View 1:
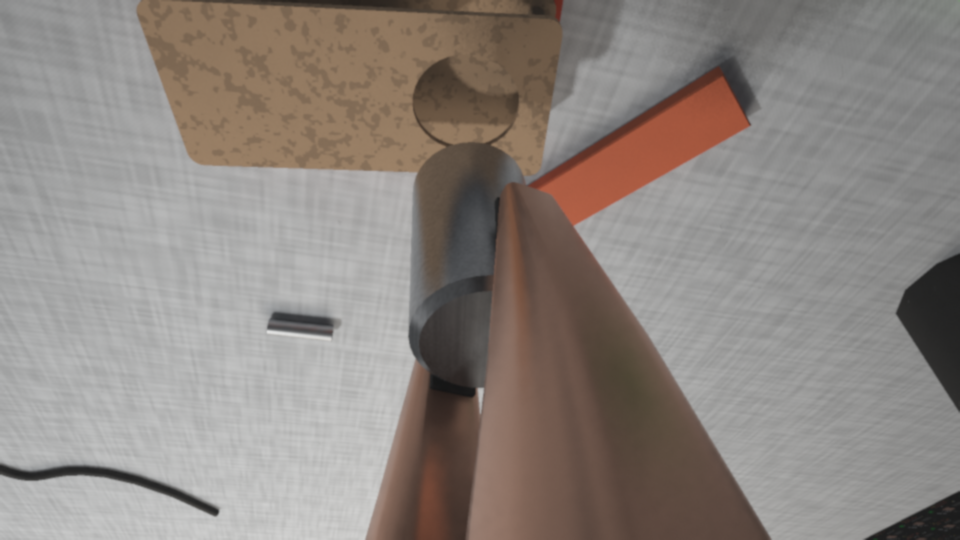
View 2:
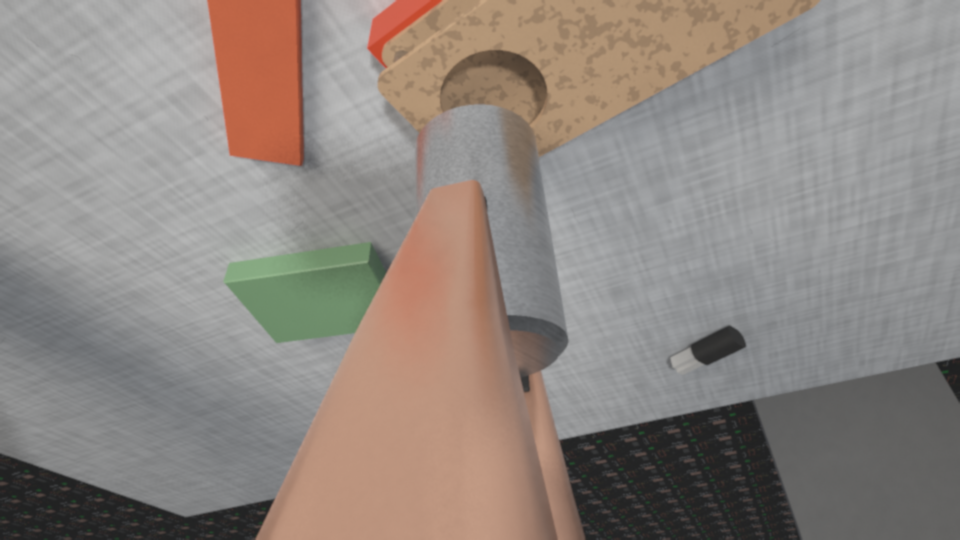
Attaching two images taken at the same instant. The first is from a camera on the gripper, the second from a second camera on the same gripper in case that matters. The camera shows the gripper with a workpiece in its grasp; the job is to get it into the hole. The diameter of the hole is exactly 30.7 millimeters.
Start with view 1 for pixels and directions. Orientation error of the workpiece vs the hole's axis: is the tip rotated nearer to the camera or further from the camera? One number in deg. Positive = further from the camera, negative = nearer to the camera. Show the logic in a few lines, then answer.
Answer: If it were straight, the workpiece would be seen about 39° from end-on
It's seen about 31° from end-on
Its back end leans 39 - 31 = 8° nearer to the camera, so its tip points further from the camera
Final answer: 8
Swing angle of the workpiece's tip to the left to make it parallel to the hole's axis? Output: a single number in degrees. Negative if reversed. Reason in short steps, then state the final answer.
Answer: Tip at [469, 190]
50 mm back along its center line: [484, 320]
If it were straight, that would be at [471, 344]
The difference has a component of 12.7 px to the right
At about 4.98 px/mm, that's 12.7 / 4.98 = 2.6 mm
Its back end leans asin(2.6 / 50) = 3° that way, so its tip points to the left
Final answer: -3
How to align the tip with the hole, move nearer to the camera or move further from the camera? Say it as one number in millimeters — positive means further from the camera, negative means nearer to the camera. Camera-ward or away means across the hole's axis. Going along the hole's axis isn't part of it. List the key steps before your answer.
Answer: View 1: tip at [469, 190], hole at [466, 105]
View 2: tip at [475, 144], hole at [493, 99]
Let g be the gap along the axis, d the offset away from view 1's camera, and s the offset to the right in view 1
s ≈ 0.5 mm
In view 1 it looks 21.6 mm out along the axis: 0.51 g + 0.86 d = 21.6
In view 2 it looks 10.2 mm out along the axis: 0.57 g - 0.68 d + 0.47 s = 10.2
Solving: g = 27.8 mm, d = 8.6 mm
Final answer: -8.6
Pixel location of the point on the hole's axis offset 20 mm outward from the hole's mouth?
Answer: [466, 145]
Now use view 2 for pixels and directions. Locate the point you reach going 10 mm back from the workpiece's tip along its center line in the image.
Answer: [477, 176]
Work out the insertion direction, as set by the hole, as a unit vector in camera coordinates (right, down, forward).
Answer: [-0.02, -0.77, 0.63]
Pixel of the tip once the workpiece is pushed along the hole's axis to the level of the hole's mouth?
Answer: [473, 80]
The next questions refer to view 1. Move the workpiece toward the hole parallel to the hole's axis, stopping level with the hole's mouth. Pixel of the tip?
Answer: [468, 131]
